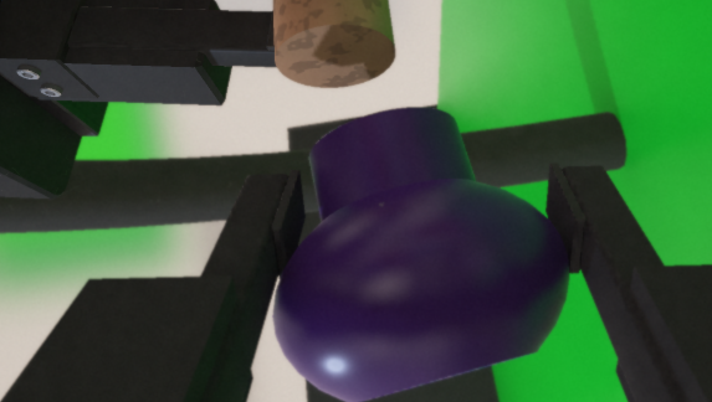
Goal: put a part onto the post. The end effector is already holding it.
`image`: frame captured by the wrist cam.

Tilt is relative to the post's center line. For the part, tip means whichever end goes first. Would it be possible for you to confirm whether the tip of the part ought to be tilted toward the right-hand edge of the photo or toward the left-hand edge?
It ought to be tilted toward the right-hand edge.
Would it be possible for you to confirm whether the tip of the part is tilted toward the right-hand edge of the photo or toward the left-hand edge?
It is tilted toward the left-hand edge.
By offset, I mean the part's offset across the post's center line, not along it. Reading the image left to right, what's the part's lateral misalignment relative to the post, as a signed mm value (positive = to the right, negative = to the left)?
+6.8 mm
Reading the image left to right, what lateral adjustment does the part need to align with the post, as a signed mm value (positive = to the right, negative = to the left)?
-6.8 mm
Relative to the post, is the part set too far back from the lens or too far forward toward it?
Too far back from the lens, 10.7 mm.
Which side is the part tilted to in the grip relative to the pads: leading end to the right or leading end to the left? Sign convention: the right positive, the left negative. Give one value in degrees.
-13
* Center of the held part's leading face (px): (383, 143)
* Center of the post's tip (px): (336, 59)
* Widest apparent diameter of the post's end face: 121 px
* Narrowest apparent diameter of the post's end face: 63 px
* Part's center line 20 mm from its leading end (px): (411, 250)
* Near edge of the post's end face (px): (330, 24)
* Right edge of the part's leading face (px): (456, 127)
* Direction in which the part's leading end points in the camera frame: [-0.25, -0.87, 0.43]
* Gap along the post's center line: 1.23 cm
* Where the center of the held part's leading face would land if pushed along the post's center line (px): (376, 84)
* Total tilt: 7°
